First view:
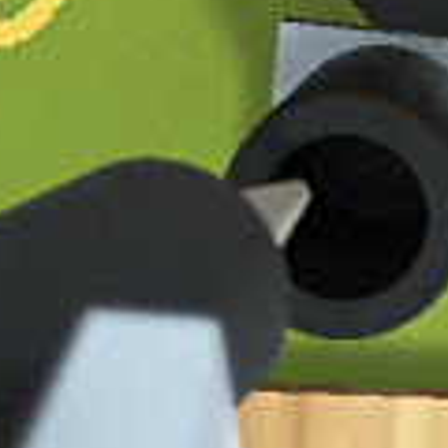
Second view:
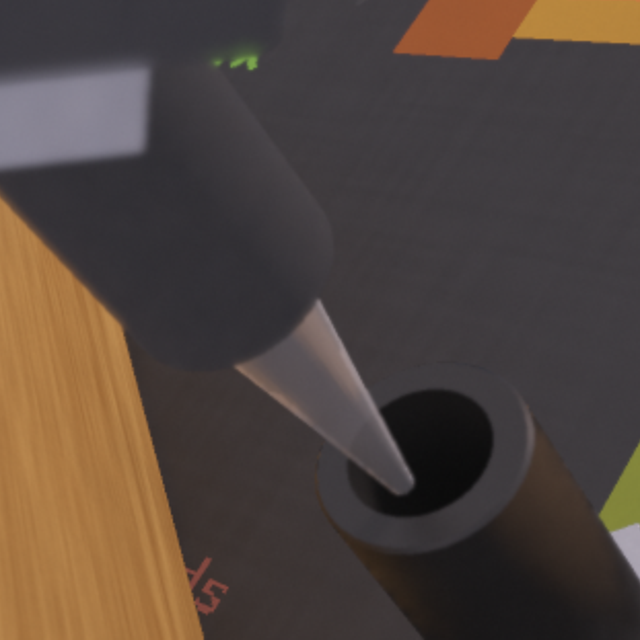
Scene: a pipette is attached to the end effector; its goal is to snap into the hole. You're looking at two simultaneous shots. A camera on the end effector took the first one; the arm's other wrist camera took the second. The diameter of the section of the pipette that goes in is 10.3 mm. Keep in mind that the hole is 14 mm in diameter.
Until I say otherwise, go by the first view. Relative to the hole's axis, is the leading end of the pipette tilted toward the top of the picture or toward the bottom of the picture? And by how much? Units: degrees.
1° down
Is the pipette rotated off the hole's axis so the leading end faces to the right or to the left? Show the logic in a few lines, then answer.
Leading end at (297,193)
50 mm back along its center line: (58,362)
If it were straight, that would be at (171,371)
The difference has a component of 114.6 px to the left
At about 18.81 px/mm, that's 114.6 / 18.81 = 6.1 mm
Its tail end leans asin(6.1 / 50) = 7° that way, so its leading end points to the right
=> Right
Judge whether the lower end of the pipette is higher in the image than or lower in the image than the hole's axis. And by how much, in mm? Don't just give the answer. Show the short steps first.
Leading end at (297,193), hole at (343,218)
Gap along the axis ≈ 1.2 mm
Pushed straight in, it lands at (299,190)
Its miss has a component of 27.8 px toward the top of the picture
Scale that way ≈ 12.01 px/mm
Offset = 27.8 / 12.01 = 2.3 mm
=> 2.3 mm higher
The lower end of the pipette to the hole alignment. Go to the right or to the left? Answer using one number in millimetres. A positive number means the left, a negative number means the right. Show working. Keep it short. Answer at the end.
Leading end at (297,193), hole at (343,218)
Gap along the axis ≈ 1.2 mm
Pushed straight in, it lands at (299,190)
Its miss has a component of 44.0 px to the left
Scale that way ≈ 12.22 px/mm
Offset = 44.0 / 12.22 = 3.6 mm
=> -3.6
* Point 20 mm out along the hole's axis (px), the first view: (312,275)
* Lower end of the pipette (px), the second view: (402,483)
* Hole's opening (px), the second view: (418,451)
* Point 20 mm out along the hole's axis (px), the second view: (321,317)
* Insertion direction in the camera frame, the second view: [0.56, 0.67, 0.49]
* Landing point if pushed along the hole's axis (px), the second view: (407,491)
